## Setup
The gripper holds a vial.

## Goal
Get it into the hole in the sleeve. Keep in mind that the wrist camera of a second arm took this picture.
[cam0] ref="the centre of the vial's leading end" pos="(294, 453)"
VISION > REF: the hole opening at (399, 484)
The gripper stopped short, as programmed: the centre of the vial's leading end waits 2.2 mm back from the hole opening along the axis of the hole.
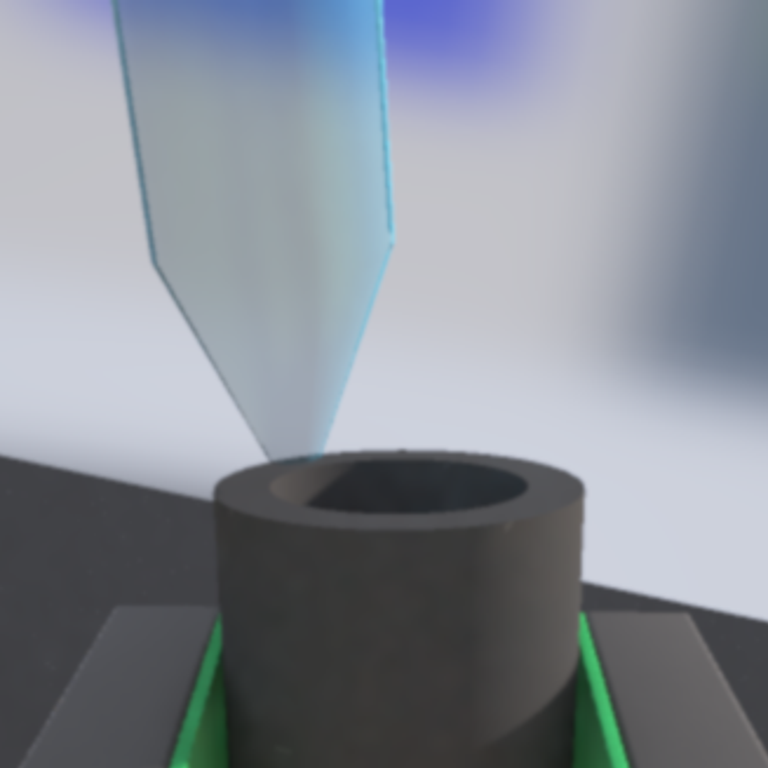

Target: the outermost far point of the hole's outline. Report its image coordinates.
(394, 458)
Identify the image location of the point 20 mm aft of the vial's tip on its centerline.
(265, 180)
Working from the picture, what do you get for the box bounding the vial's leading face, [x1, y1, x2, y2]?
[266, 442, 322, 464]
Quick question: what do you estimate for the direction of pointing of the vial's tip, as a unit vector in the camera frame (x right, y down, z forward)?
[0.06, 0.85, 0.53]
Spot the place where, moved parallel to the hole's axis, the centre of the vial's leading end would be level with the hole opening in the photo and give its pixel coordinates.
(295, 482)
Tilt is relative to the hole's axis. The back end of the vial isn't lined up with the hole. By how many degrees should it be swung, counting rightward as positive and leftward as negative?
+3.4°
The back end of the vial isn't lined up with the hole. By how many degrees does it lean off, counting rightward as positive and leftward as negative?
-3.4°
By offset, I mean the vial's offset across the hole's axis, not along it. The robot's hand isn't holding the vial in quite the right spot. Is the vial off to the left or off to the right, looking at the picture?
It's off to the left.
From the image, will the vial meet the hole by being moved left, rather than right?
No
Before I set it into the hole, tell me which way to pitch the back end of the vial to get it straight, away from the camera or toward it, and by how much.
Away from the camera by 11.2°
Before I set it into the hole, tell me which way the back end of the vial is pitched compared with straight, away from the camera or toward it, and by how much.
Toward the camera by 11.2°
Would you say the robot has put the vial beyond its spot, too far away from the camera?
Yes
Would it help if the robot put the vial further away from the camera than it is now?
No
